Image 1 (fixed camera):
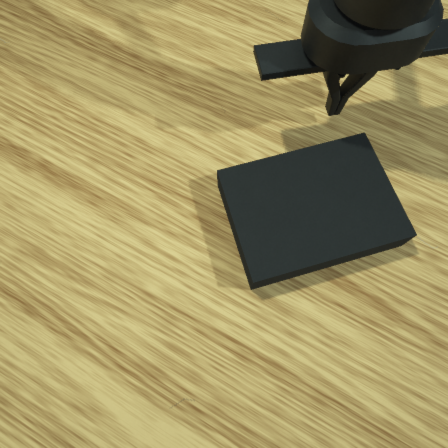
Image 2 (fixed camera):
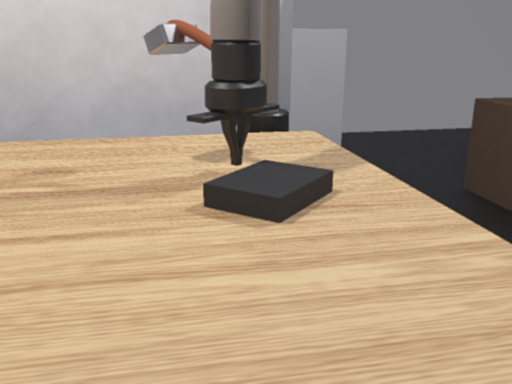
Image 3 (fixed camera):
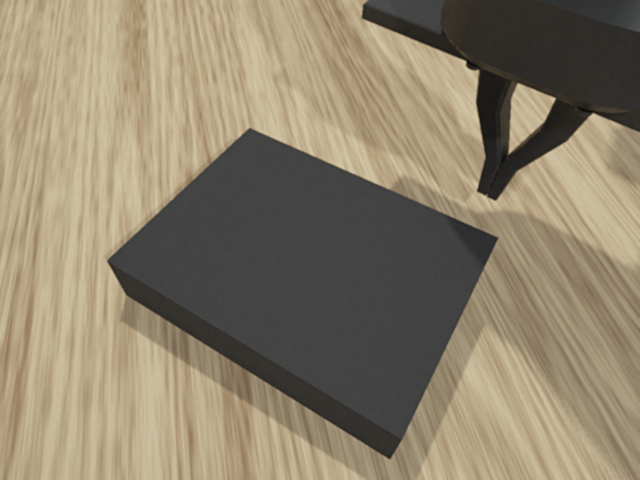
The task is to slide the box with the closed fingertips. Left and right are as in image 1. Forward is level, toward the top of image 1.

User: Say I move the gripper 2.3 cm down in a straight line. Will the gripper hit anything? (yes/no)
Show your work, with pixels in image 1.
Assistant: Path of the gripper's tip: [332, 110] to [324, 128]
Height above the table: 1.5 cm to -0.8 cm
After 1.6 cm, a finger hits the table at [328, 126].
Answer: yes
